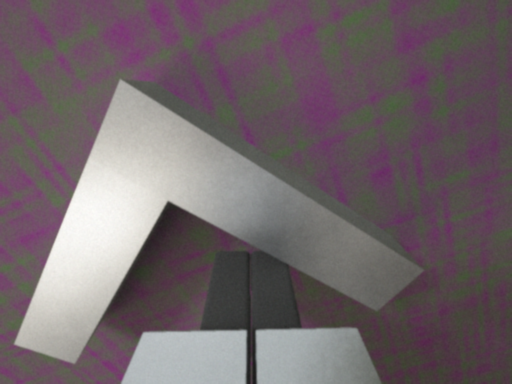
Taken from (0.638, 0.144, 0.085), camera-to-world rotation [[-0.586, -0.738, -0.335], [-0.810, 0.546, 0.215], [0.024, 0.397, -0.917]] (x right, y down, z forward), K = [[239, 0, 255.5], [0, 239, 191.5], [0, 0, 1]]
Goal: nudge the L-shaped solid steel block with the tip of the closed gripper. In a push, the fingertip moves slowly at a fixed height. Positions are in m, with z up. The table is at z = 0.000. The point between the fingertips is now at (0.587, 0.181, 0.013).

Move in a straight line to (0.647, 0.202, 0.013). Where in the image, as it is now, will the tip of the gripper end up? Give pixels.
(85, 179)

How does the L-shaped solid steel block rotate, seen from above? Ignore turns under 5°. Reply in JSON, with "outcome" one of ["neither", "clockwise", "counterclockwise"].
{"outcome": "neither"}
